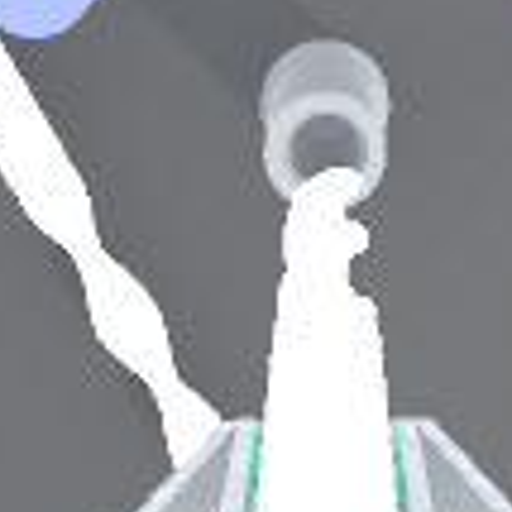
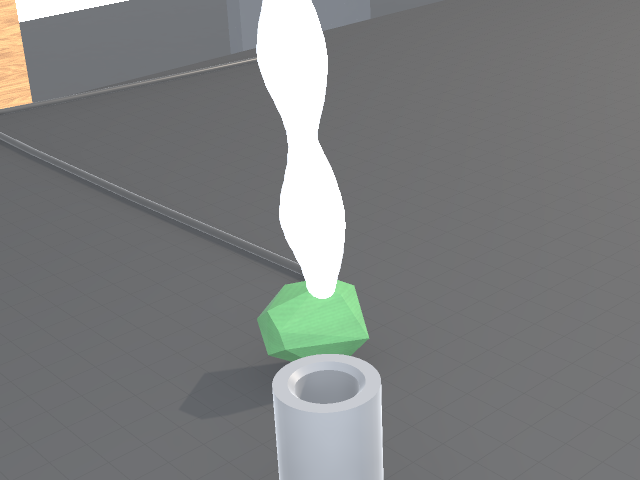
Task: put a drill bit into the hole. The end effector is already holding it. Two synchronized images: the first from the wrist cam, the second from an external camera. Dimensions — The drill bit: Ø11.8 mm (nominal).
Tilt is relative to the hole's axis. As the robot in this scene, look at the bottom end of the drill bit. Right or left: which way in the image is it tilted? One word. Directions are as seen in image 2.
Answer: right
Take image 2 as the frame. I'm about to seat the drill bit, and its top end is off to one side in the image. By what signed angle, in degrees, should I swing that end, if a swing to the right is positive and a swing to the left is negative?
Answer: 4°
